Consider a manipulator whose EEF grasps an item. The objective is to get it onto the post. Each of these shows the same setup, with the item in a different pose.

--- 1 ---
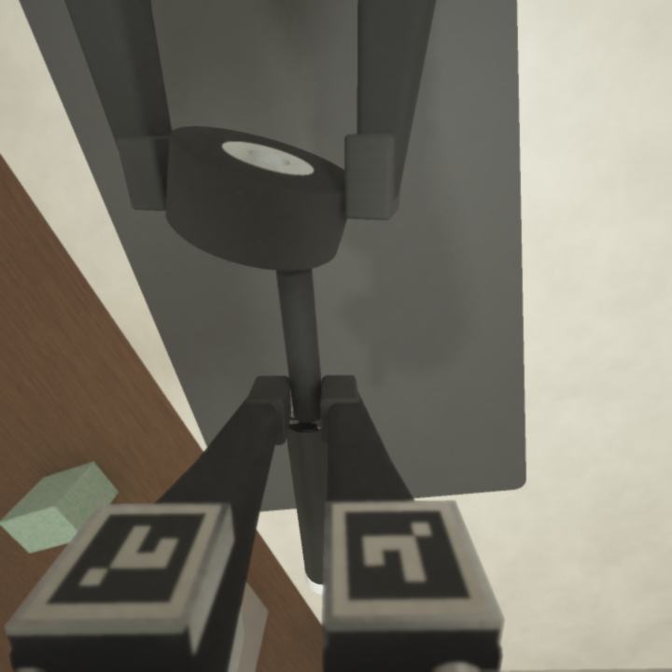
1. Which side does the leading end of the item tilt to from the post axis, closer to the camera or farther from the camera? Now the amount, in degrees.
11 degrees farther
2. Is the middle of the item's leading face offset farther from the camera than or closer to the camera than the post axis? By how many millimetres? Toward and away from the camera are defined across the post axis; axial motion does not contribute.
3 mm farther
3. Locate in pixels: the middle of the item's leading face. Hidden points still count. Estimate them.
(255, 230)
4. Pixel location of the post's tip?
(293, 268)
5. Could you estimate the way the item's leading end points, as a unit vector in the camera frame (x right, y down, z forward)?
[-0.28, 0.79, 0.54]

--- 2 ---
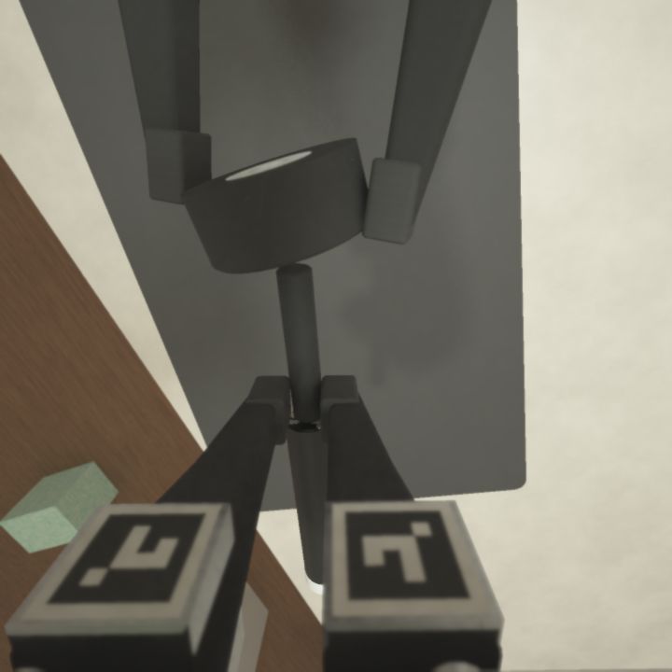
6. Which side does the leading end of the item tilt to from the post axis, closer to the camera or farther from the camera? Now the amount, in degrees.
1 degree farther
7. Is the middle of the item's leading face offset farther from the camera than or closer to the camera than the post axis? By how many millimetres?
1 mm farther
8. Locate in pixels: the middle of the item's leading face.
(293, 238)
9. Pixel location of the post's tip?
(293, 268)
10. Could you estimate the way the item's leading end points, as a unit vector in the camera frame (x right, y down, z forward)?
[0.27, 0.84, 0.47]
